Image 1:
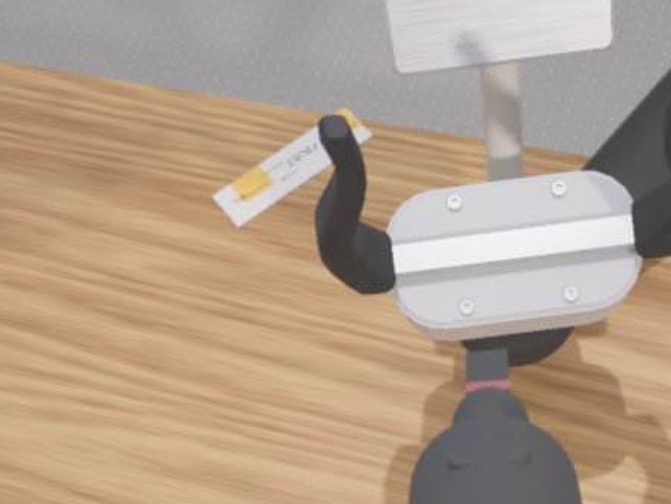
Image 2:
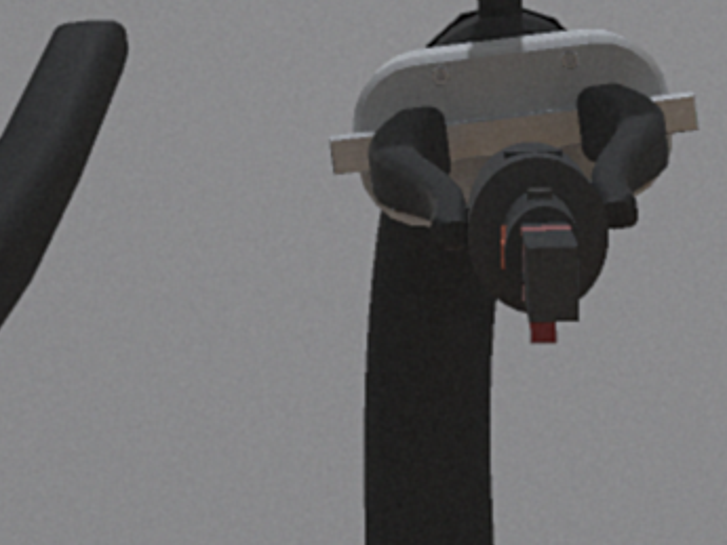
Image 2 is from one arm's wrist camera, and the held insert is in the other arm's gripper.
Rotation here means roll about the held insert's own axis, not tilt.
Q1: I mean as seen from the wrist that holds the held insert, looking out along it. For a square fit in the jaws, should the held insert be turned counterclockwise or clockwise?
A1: Clockwise
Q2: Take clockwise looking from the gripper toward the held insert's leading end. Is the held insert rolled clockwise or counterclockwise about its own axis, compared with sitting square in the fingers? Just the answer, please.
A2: Counterclockwise
